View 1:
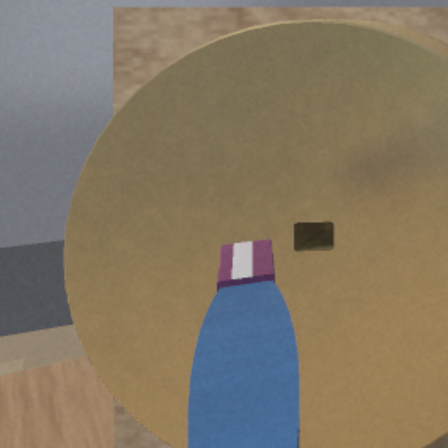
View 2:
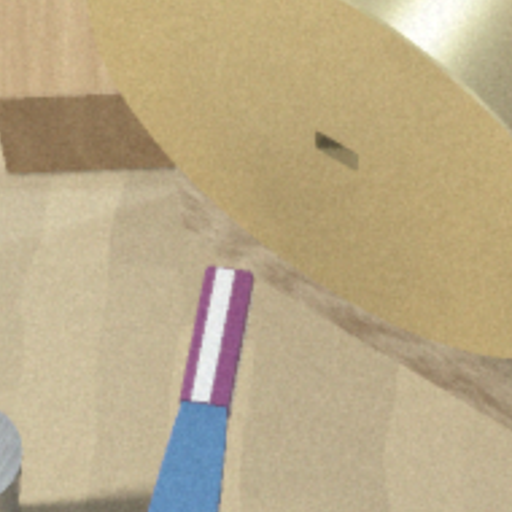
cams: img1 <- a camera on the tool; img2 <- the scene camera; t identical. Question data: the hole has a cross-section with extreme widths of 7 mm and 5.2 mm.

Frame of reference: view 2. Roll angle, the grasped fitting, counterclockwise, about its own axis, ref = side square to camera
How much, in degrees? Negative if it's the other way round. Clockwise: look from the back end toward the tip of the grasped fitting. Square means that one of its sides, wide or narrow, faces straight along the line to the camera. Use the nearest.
+7
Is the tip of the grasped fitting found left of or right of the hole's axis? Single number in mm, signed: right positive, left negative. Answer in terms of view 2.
-1.1
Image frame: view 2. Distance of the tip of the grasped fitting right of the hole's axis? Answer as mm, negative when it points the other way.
-1.1
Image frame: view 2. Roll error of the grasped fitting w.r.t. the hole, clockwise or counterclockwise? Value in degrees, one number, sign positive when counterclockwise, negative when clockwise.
0
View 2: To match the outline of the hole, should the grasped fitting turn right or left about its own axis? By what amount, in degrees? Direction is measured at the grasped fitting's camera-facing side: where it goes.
0 degrees
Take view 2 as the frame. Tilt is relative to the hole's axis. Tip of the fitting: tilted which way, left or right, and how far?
24° to the left
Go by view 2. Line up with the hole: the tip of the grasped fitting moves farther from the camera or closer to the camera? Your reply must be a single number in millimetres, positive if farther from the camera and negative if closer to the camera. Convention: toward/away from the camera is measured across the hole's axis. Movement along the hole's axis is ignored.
+3.6
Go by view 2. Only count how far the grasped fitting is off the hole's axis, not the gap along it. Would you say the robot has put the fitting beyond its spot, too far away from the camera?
No
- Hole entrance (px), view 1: (313, 236)
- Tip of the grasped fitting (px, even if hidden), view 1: (247, 256)
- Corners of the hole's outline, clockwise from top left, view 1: (293, 222), (334, 221), (334, 250), (293, 251)
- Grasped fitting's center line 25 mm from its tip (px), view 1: (246, 309)
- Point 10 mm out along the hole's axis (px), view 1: (290, 252)
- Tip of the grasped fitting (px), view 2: (231, 275)
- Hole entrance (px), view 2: (336, 151)
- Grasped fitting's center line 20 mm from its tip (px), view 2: (204, 413)
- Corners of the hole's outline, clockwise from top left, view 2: (315, 129), (358, 154), (358, 172), (315, 148)
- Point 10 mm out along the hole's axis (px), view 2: (295, 205)
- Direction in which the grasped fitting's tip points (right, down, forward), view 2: [0.16, -0.89, 0.43]
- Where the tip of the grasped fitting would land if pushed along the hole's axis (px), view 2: (336, 137)
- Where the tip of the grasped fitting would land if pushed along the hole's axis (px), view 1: (313, 215)
